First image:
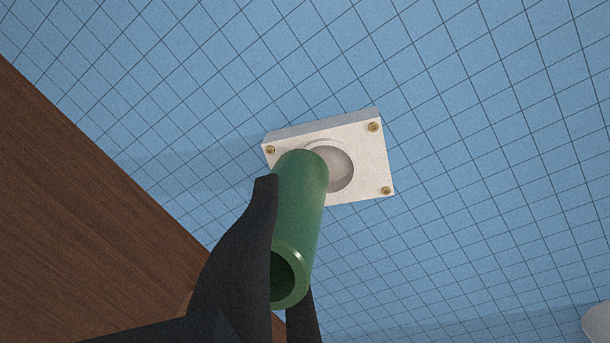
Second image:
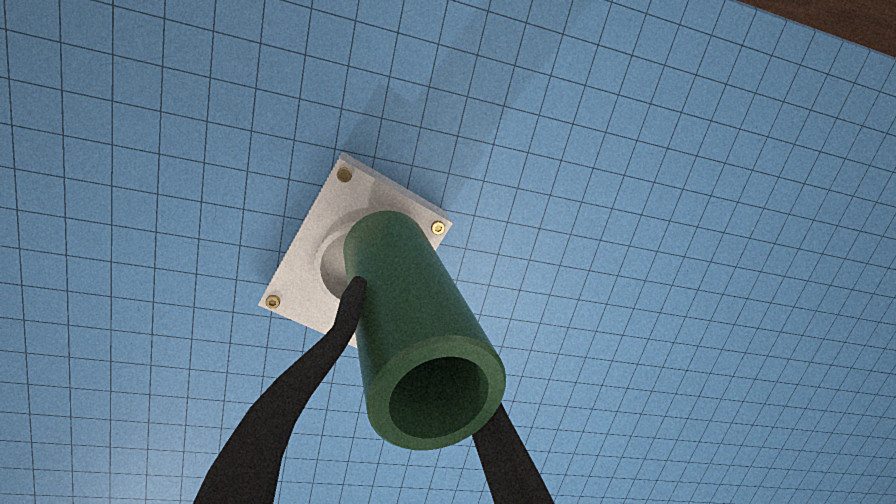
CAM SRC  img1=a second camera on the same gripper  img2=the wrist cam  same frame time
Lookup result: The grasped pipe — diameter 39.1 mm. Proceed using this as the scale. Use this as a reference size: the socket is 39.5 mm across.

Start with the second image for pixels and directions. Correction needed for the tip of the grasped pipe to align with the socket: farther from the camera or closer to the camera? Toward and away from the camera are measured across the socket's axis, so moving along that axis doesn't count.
farther
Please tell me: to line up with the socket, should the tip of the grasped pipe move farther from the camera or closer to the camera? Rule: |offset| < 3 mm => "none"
farther
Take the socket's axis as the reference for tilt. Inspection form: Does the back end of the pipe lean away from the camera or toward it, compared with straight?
The back end leans 4° away from the camera.
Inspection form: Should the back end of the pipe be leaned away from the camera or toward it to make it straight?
The back end should be leaned 4° toward the camera.
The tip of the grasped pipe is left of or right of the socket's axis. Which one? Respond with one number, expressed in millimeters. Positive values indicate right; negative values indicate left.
11.6
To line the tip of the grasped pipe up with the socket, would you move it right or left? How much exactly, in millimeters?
11.6 mm left
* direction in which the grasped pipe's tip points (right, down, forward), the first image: [0.16, -0.38, 0.91]
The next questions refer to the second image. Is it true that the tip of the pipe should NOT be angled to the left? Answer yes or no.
yes
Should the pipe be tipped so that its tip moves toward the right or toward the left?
Its tip should move toward the right.
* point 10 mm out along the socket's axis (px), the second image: (361, 277)
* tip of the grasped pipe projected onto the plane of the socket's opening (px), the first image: (302, 170)
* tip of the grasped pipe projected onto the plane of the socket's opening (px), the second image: (385, 245)
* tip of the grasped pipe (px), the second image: (385, 250)
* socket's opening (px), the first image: (325, 170)
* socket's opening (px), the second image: (361, 268)
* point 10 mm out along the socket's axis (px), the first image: (325, 177)
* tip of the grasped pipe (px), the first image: (301, 175)
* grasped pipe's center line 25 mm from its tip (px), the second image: (394, 274)
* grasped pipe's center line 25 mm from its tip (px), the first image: (294, 191)
